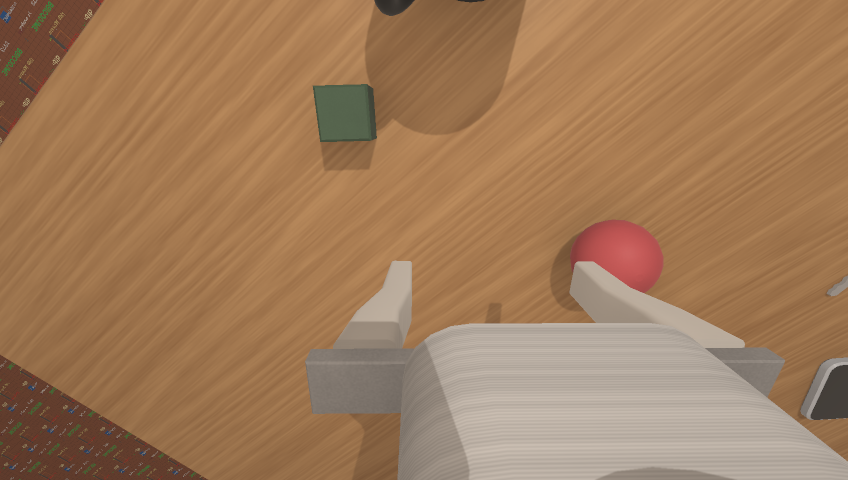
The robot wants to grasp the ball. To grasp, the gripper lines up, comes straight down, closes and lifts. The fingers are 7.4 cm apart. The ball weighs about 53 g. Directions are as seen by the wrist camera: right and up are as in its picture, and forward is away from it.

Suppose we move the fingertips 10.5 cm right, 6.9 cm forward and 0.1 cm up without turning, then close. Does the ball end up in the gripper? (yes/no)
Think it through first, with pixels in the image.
Open fingertips: (572, 264) and (680, 265)
Their height above the table: 3.4 cm
Way in: clear.
The fingers overlap it by 2.1 cm from their tips.
Width at the pads: 5.2 cm
Once gripped, the pads press on it about 10° from head-on.
Weight: about 53 g
Center of mass: (613, 259), 0.1 cm horizontally from the middle of where it's gripped
The pads can hold that.
Answer: yes
